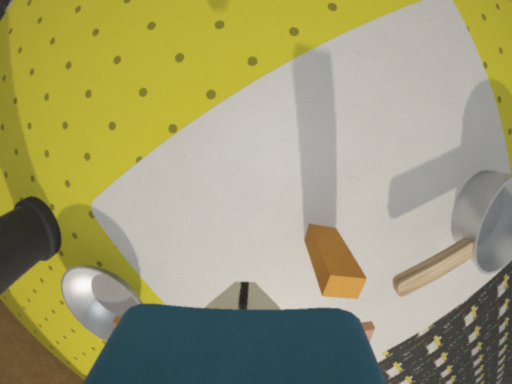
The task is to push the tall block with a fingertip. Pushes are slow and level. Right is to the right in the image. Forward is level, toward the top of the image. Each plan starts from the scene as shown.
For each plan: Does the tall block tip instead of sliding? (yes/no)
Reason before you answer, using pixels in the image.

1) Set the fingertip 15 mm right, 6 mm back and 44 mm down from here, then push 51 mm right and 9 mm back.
Center of mass: (330, 256)
Path: (267, 257) to (328, 266)
The push is 63 mm up, and the edge of the base is 15 mm past the center of mass.
Tipping takes table friction over about 0.2, and most tables have more.
Answer: yes

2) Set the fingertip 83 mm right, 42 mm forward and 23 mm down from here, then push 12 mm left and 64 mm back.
Center of mass: (330, 256)
Path: (368, 211) to (339, 288)
The push is 85 mm up, and the edge of the base is 10 mm past the center of mass.
Tipping takes table friction over about 0.1, and most tables have more.
Answer: yes
